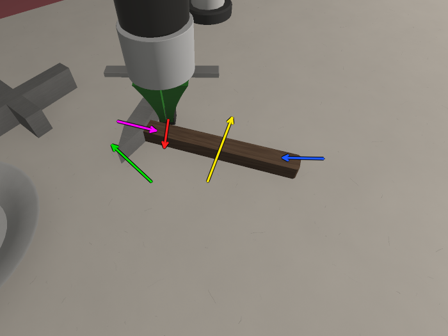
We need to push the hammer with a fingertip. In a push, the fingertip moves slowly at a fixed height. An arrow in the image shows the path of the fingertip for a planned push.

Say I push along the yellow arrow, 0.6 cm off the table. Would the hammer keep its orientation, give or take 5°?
No

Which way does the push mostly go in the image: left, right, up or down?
up
